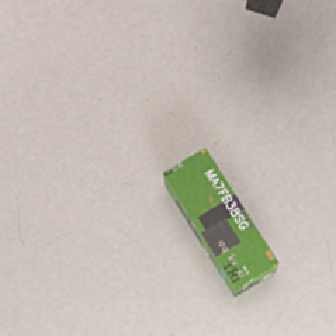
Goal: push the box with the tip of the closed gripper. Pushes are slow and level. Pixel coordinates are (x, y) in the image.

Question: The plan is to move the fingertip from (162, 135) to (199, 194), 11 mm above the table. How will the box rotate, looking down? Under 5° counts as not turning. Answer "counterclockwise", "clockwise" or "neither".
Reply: neither
